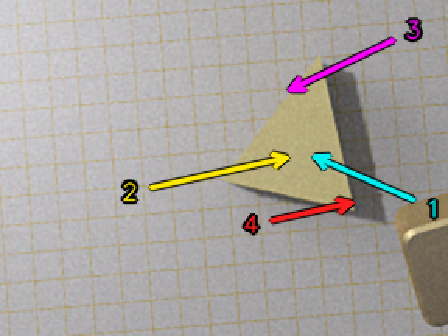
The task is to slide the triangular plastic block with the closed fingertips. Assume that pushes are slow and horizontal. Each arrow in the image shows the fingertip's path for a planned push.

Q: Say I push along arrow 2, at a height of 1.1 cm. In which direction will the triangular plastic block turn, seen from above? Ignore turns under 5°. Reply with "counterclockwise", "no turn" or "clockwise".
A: counterclockwise
